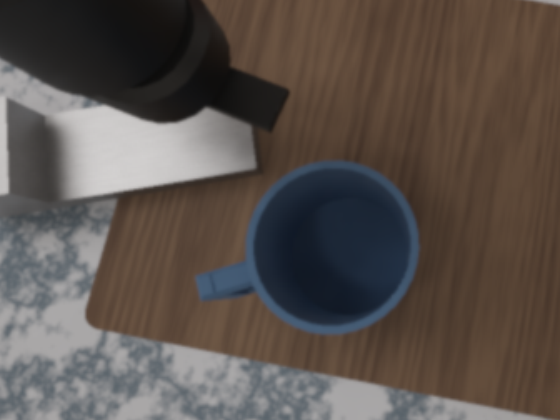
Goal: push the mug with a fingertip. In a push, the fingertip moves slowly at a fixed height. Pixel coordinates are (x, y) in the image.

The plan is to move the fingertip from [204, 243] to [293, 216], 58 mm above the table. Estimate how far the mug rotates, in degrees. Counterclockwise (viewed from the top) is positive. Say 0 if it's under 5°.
-24
